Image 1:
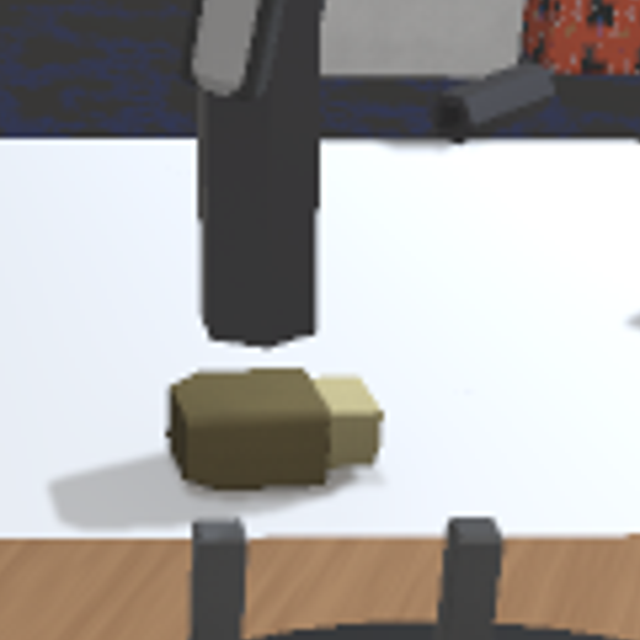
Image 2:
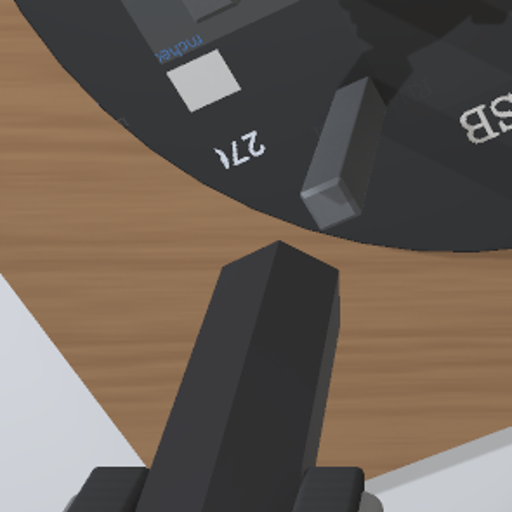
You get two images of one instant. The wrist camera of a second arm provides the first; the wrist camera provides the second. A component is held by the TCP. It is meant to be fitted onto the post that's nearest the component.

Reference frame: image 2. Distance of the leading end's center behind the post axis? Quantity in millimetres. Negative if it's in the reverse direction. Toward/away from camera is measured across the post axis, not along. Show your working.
Image 2: leading end at (282, 294), post at (330, 206)
Image 1: leading end at (258, 326), post at (220, 528)
Let g be the gap along the axis, d the offset away from image 2's camera, and s the offset to the right in image 2
s ≈ -2.4 mm
In image 2 it looks 10.8 mm out along the axis: 0.48 g + 0.88 d + 0.01 s = 10.8
In image 1 it looks 23.9 mm out along the axis: 0.89 g + 0.27 d - 0.37 s = 23.9
Solving: g = 26.5 mm, d = -2.2 mm
=> -2.2
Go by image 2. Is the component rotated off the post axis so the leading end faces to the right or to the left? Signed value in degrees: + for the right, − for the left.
-2
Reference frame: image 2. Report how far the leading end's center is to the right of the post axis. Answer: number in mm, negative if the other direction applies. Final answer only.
-2.4
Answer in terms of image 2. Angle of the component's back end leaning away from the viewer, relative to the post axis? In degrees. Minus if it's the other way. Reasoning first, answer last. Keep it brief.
If it were straight, the component would be seen about 34° from end-on
It's seen about 36° from end-on
Its back end leans 36 - 34 = 2° away from the viewer, so its leading end points toward the viewer
=> 2
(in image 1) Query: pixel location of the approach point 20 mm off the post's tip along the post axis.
(227, 378)
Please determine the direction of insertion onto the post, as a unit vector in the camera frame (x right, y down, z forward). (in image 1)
[-0.08, 0.86, 0.51]
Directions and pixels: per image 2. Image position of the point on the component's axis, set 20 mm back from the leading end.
(250, 416)
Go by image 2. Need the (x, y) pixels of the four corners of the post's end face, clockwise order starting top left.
(303, 197), (338, 182), (356, 214), (322, 229)
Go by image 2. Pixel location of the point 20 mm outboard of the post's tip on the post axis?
(307, 285)
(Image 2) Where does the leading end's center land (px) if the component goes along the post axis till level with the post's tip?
(317, 185)
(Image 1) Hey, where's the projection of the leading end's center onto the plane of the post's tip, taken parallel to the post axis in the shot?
(247, 527)
